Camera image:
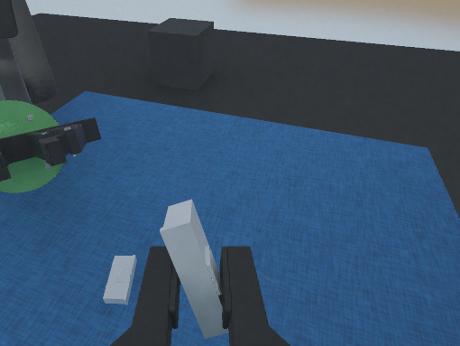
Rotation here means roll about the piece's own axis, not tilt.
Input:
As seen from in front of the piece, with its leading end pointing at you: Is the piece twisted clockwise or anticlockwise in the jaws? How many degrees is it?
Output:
clockwise, 18.4 degrees
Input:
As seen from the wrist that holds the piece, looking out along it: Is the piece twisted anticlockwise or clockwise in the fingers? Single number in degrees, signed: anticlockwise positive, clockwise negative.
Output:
+18.4
